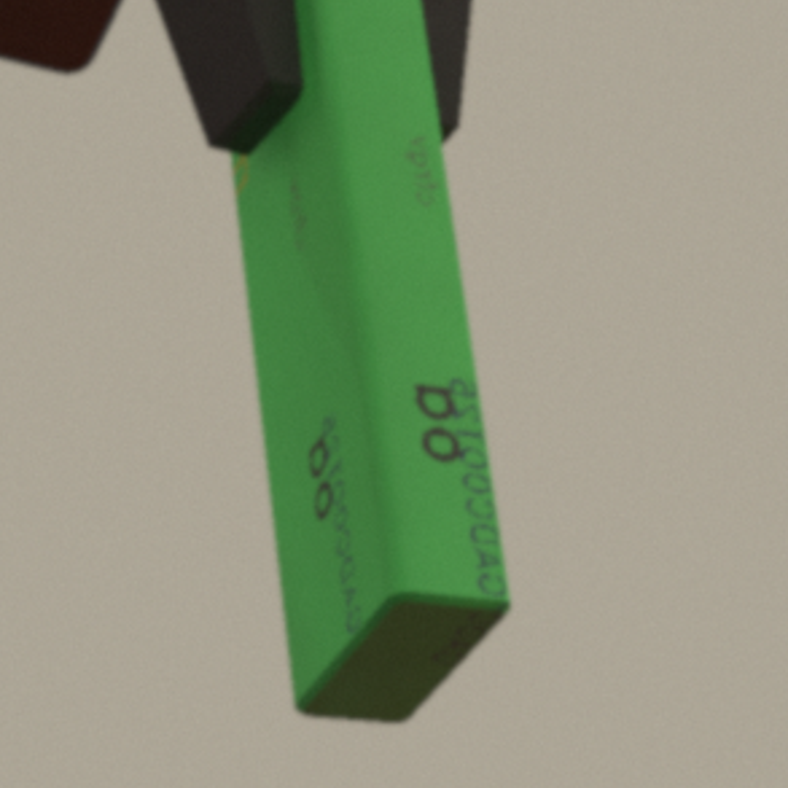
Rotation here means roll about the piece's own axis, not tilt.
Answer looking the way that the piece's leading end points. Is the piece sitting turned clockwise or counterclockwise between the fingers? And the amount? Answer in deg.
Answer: Clockwise, 8 deg

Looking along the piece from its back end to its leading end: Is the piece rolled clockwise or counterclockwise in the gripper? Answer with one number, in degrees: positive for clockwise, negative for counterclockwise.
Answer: 8

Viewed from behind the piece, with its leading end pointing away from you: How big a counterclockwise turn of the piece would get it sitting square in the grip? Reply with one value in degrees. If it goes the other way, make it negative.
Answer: 8

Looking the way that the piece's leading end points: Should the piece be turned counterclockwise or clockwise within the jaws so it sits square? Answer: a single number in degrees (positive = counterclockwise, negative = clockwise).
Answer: 8
